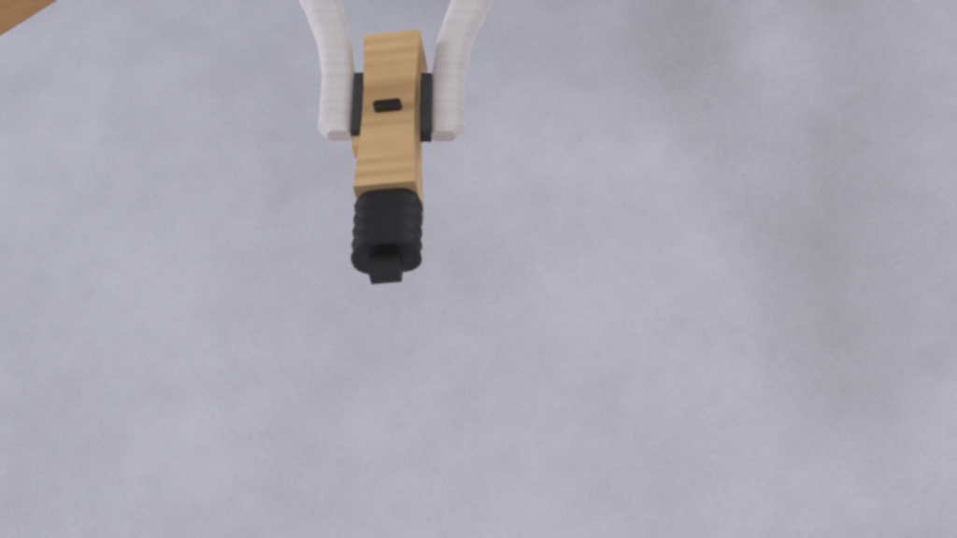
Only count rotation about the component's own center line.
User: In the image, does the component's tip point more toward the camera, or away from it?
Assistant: Toward
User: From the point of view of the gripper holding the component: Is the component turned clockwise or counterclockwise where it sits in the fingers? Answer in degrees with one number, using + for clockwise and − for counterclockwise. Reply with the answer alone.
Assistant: 8
